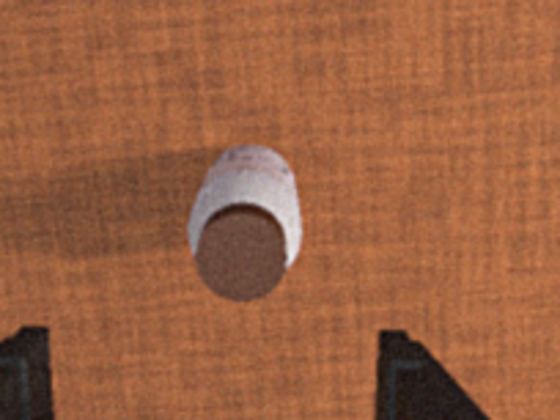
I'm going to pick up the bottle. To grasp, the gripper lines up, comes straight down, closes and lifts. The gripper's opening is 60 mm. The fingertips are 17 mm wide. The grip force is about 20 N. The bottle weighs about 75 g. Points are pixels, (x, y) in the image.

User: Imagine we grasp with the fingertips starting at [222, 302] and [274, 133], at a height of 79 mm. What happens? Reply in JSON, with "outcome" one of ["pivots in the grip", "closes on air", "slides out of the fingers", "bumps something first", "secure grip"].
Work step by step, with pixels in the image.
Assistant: Way in: clear.
The fingers overlap it by 25 mm from their tips.
Width at the pads: 33 mm
Once gripped, the pads press on it about 20° from head-on.
Weight: about 75 g
Center of mass: [246, 214], 0 mm horizontally from the middle of where it's gripped
The pads can hold that.
Answer: {"outcome": "secure grip"}
